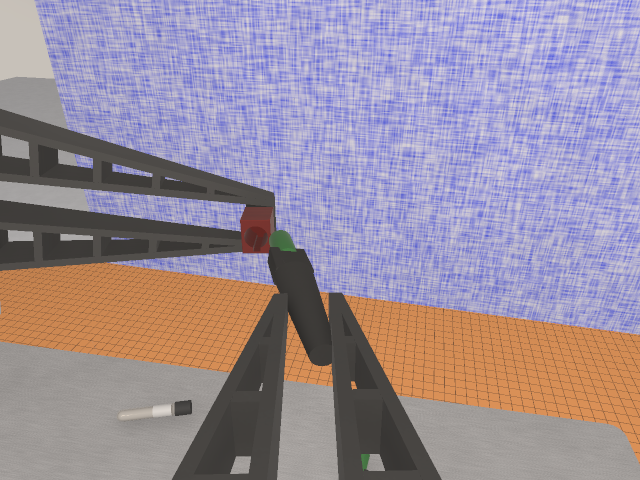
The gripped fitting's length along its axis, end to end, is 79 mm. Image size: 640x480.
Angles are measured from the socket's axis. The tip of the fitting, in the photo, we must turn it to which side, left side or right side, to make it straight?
right

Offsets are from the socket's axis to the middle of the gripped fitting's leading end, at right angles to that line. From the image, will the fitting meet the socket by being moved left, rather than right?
Yes

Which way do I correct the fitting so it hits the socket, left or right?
left

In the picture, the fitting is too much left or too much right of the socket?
Too much right

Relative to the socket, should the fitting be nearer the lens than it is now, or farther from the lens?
Farther

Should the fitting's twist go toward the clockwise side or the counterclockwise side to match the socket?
counterclockwise

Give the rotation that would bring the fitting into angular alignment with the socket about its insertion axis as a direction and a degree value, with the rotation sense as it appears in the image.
anticlockwise 10.3 deg
